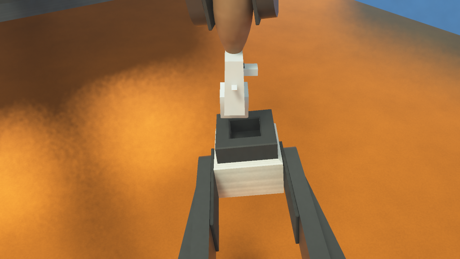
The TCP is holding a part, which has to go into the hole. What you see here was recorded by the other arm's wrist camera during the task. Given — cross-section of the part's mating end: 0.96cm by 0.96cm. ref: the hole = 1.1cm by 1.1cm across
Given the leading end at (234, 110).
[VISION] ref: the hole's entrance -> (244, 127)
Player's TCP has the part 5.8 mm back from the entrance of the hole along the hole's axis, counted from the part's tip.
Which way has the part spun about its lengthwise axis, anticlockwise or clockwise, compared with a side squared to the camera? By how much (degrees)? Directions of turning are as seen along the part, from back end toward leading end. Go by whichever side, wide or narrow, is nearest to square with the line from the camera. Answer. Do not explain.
0°
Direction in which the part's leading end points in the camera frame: [0.01, 0.79, 0.61]
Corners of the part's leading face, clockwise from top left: (221, 103), (246, 103), (247, 117), (221, 118)

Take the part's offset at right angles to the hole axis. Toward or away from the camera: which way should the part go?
Toward the camera

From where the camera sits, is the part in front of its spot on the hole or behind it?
behind
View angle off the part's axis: 55°

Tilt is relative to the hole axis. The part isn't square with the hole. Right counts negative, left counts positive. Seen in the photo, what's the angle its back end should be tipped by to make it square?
5°

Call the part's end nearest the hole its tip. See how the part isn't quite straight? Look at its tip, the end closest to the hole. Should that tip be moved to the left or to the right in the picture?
Right
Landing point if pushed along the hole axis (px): (235, 123)
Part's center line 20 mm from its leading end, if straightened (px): (228, 59)
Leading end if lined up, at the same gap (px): (243, 114)
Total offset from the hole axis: 4.3 mm
